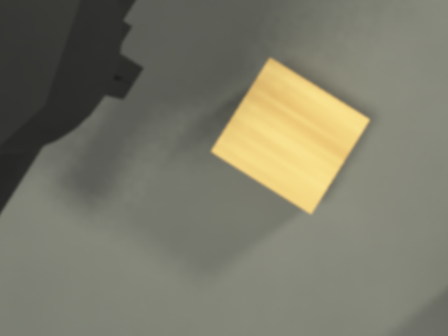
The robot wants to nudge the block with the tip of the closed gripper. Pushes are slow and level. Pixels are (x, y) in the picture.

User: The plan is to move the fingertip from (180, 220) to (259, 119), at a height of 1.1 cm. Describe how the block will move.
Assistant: It slides, and turns clockwise by about 30° (seen from above).
